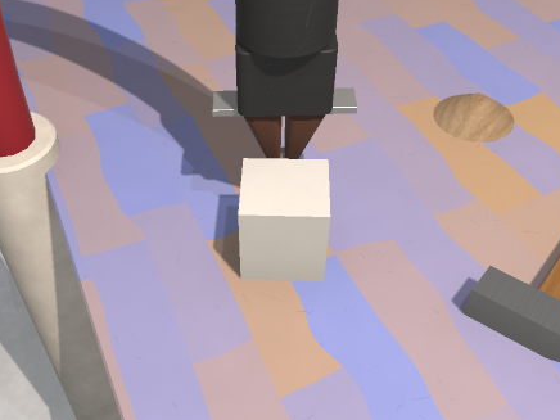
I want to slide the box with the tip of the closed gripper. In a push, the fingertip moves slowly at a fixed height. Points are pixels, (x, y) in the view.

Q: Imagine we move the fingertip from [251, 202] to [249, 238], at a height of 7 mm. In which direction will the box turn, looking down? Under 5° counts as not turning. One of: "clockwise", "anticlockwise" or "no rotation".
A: anticlockwise
